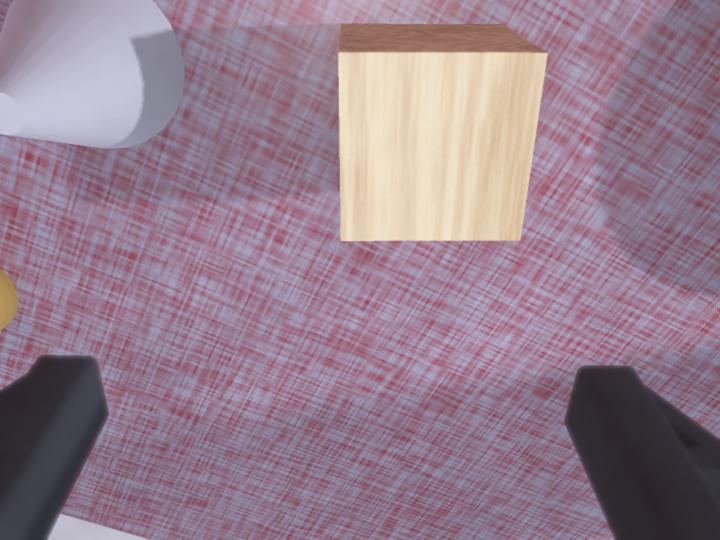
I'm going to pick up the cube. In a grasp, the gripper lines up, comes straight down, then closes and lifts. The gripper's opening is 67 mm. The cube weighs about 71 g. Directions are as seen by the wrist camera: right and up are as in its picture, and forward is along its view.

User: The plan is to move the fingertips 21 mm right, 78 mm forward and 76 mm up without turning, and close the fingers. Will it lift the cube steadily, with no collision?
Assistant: Yes

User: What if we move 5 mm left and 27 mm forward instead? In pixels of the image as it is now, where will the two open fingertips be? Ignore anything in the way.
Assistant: (135, 359) and (493, 366)

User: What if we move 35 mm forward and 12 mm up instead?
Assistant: (177, 293) and (510, 301)
